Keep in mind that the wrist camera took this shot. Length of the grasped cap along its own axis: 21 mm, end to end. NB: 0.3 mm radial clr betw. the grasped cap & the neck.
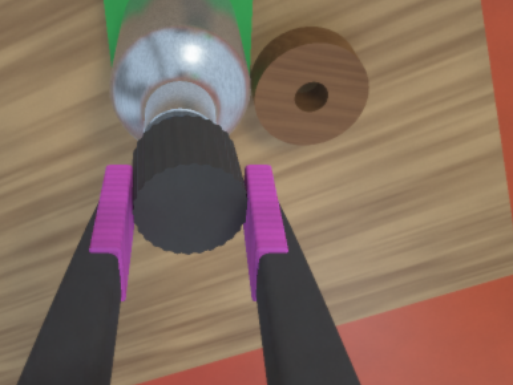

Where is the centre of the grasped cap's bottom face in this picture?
[184, 160]
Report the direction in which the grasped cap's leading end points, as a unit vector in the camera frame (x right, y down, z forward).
[-0.08, -0.60, 0.79]
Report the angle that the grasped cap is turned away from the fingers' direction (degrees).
4 deg
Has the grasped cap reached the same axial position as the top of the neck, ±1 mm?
no
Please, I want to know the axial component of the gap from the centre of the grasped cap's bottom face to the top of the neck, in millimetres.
11.7 mm
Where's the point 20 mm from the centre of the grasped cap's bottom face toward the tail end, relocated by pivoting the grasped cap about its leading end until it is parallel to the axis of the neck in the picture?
[185, 209]
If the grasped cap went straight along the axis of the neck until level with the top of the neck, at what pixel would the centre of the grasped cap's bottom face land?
[184, 136]
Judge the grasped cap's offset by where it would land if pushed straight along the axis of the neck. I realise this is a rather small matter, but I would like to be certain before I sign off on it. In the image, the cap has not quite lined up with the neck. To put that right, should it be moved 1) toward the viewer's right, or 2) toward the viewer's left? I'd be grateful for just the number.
2
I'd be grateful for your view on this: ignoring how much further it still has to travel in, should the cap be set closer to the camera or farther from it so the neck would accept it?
farther
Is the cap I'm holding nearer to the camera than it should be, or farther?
It's nearer than it should be.
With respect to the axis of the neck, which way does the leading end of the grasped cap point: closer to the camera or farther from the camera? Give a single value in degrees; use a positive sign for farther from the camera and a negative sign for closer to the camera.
0
